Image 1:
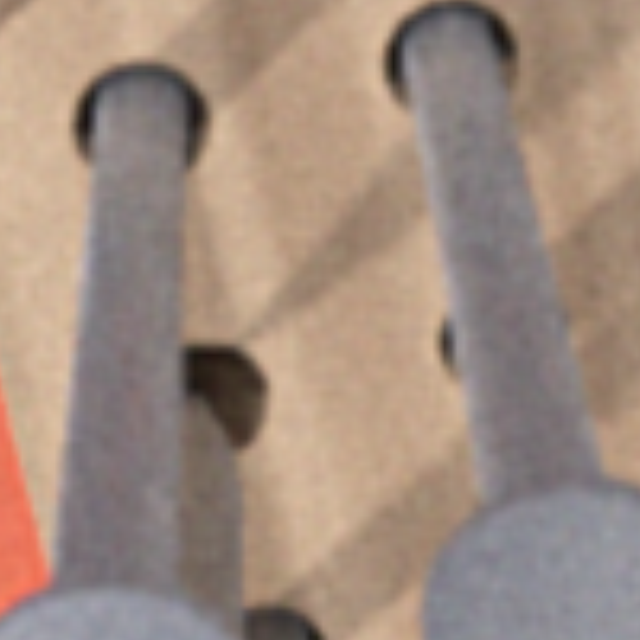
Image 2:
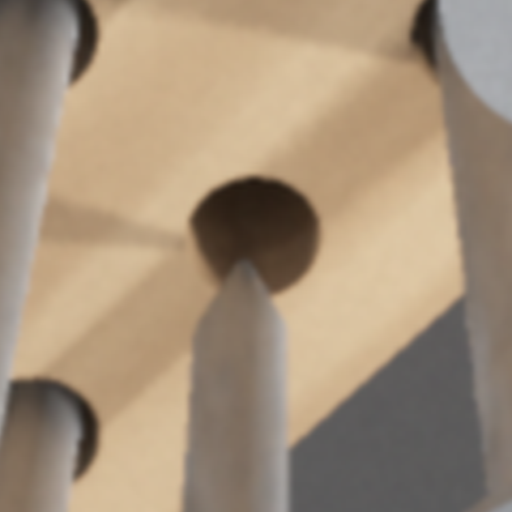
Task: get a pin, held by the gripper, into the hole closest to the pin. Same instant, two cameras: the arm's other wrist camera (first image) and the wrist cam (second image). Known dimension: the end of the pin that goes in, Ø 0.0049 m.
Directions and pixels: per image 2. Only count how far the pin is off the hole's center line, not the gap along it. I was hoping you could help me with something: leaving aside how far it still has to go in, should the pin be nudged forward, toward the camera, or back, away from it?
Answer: forward
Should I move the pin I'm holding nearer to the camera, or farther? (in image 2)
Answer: I should move it nearer.
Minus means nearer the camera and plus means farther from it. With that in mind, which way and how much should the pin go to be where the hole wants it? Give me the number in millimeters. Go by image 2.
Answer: -1 mm
